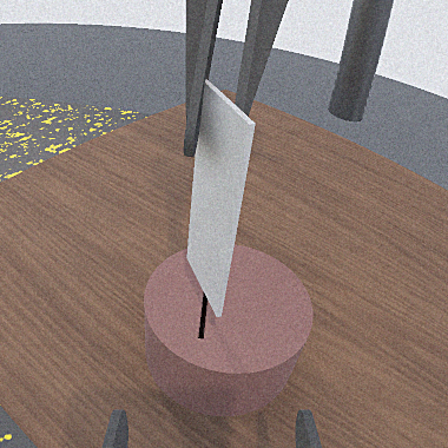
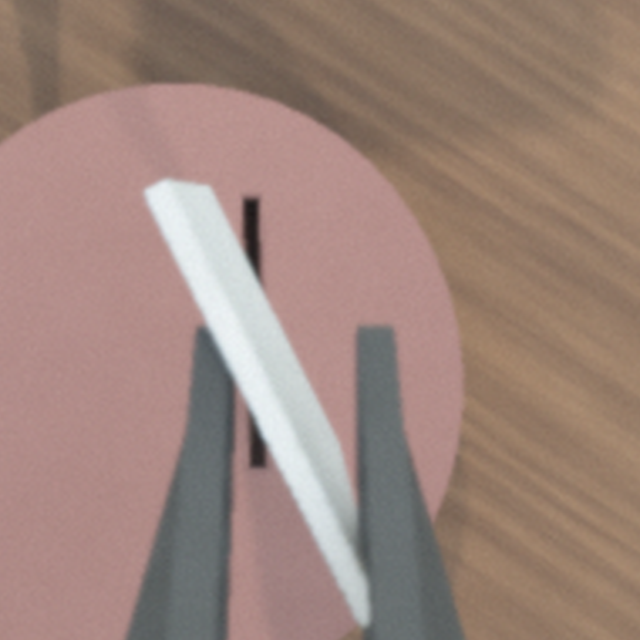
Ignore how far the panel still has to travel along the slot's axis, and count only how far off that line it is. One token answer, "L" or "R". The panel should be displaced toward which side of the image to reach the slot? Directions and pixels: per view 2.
L
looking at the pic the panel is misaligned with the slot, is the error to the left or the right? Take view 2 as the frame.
to the right
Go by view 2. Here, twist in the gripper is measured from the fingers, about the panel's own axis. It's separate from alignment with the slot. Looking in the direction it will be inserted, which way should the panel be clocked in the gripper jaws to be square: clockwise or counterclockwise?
Clockwise
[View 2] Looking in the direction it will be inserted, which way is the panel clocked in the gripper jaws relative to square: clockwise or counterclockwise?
Counterclockwise
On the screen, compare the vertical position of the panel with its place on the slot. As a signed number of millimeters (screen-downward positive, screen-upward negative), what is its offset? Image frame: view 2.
-3.3 mm
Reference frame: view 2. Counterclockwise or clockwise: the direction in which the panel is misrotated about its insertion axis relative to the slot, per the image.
counterclockwise
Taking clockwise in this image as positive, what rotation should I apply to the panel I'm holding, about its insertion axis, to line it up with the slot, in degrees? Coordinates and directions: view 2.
+26°
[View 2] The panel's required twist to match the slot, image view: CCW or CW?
CW
